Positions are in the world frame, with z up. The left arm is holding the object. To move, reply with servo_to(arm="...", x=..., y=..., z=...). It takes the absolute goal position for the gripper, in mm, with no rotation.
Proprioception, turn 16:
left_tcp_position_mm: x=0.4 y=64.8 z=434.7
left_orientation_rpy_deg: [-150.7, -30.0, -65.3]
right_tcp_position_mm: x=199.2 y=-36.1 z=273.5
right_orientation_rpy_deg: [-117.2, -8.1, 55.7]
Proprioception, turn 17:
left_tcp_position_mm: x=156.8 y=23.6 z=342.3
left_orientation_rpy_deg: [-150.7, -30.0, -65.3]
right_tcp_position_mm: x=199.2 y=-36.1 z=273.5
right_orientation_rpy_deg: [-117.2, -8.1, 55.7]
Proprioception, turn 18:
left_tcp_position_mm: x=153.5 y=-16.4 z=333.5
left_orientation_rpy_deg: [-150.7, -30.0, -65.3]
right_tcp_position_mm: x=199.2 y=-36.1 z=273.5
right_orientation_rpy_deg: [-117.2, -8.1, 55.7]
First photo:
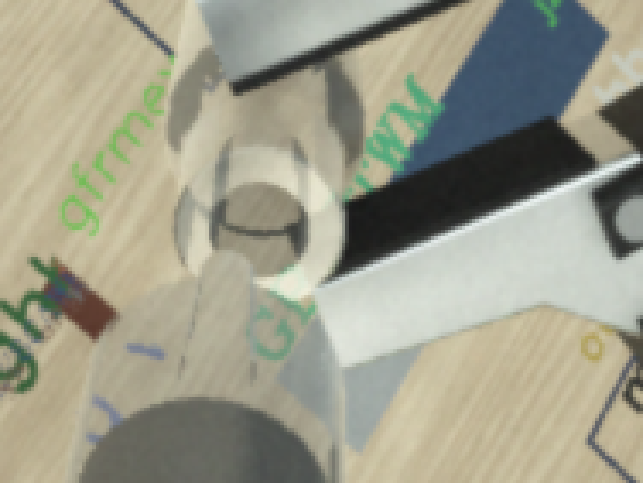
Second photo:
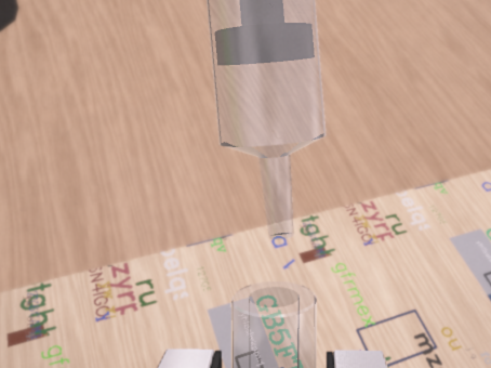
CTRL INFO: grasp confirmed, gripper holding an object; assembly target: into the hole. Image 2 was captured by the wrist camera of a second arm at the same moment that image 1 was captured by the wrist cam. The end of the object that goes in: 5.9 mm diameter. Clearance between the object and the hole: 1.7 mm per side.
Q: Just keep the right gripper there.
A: servo_to(arm="right", x=199.2, y=-36.1, z=273.5)
